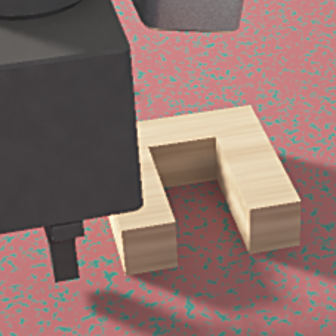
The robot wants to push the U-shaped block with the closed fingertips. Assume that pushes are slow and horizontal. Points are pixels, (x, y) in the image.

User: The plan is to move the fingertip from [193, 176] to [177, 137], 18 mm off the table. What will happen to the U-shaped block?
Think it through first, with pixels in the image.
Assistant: In the image, it goes mostly up.
The center of mass is at [189, 179]. Projected to the push's height, it's at [188, 166].
The push's line passes through the center of mass.
Pushing up, through the center of mass, slides it with almost no turn.
Answer: It slides along with almost no turn.
